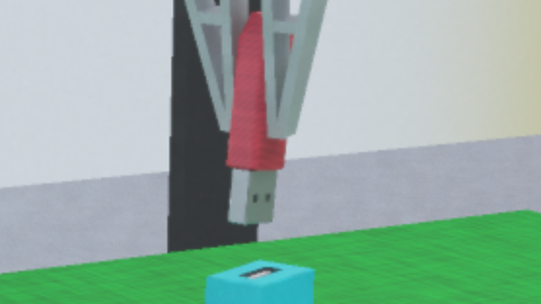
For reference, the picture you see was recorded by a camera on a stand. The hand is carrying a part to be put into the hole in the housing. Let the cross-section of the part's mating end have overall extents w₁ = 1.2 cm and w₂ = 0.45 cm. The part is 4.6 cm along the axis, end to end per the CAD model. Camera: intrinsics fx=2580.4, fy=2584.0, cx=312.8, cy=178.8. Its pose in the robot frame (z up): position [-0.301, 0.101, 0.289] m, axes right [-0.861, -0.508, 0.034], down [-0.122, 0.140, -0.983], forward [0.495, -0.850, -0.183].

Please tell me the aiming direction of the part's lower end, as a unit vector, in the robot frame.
[0.01, 0.11, -0.99]
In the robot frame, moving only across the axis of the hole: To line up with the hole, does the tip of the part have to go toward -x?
Yes
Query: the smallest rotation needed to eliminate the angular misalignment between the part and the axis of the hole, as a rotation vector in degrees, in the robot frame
[-6, 0, 0]
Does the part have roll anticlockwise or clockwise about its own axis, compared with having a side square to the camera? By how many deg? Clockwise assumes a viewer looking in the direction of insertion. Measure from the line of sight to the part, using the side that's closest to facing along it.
Clockwise, 31°
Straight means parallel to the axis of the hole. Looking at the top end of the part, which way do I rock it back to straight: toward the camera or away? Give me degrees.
Toward the camera, 5°
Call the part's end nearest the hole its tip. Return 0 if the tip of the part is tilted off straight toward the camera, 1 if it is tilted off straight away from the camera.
0
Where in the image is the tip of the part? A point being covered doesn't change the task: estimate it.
(250, 222)
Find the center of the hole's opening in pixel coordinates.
(260, 272)
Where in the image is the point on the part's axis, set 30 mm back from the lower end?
(263, 86)
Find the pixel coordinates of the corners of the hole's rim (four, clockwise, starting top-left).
(236, 275), (266, 266), (284, 269), (255, 278)
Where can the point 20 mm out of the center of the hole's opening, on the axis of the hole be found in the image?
(263, 182)
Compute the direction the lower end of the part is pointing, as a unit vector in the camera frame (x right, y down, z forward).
[-0.10, 0.99, 0.09]
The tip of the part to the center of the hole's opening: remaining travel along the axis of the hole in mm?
11 mm
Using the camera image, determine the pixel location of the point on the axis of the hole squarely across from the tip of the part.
(262, 224)
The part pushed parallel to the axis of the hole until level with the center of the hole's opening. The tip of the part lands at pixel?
(248, 270)
